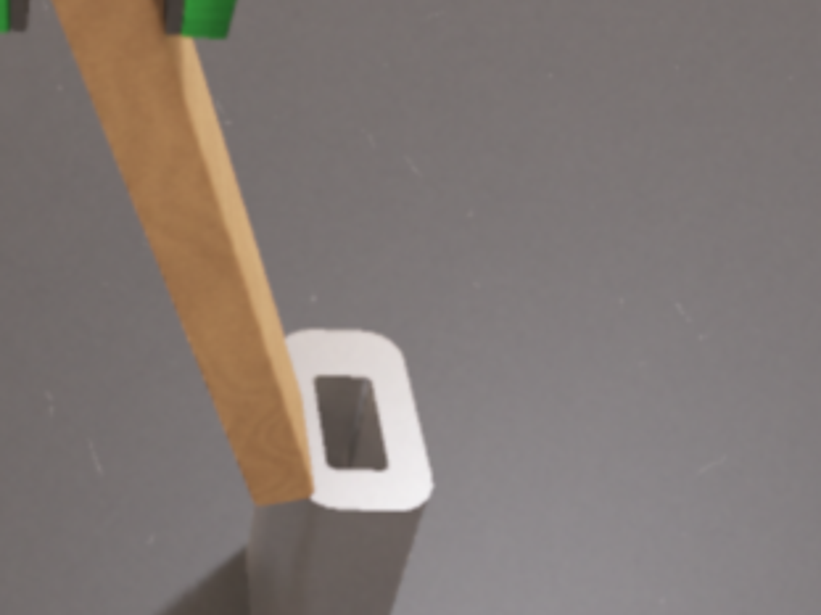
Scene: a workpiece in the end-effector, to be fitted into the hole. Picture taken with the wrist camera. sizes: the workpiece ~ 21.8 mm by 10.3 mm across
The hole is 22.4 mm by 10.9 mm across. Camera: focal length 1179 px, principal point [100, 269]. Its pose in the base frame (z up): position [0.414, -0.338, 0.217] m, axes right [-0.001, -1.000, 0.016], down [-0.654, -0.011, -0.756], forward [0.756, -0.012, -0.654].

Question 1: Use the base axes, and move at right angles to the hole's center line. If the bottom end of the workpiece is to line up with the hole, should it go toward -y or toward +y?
-y
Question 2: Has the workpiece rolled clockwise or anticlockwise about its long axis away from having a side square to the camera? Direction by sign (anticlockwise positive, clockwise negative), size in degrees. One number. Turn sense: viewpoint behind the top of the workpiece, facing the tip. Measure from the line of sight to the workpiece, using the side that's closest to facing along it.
-10
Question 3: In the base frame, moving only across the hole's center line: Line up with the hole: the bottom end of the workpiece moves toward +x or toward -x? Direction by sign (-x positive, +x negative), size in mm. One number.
-9
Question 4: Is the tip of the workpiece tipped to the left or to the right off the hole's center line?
Right
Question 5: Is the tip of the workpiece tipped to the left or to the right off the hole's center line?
Right
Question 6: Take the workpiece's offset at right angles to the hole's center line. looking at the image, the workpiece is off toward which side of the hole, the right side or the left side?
the left side
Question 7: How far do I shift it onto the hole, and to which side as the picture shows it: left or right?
11 mm to the right
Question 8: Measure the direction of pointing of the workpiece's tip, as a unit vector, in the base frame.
[0.09, -0.32, -0.94]
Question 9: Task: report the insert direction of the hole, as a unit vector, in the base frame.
[0.00, 0.00, -1.00]
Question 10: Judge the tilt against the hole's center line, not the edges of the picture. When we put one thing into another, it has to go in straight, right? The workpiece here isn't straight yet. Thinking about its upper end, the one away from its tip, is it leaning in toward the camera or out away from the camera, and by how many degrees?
In toward the camera, 10 degrees.
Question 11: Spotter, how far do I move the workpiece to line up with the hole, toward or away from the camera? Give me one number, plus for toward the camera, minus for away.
-12 mm
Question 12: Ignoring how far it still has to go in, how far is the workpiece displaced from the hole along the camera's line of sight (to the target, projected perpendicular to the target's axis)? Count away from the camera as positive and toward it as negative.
-12 mm
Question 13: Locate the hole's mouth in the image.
[350, 421]
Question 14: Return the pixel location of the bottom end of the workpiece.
[279, 449]
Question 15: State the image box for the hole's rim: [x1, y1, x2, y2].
[311, 374, 391, 472]
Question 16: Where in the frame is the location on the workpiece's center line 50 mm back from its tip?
[209, 250]
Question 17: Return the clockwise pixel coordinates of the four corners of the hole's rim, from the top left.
[311, 374], [371, 376], [391, 472], [326, 470]
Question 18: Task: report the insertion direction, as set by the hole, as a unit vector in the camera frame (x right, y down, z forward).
[-0.02, 0.76, 0.65]
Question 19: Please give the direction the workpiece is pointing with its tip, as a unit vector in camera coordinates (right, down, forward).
[0.30, 0.66, 0.69]
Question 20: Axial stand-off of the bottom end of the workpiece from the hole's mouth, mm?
2 mm
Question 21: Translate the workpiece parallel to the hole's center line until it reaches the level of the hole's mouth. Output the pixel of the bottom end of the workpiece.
[277, 458]
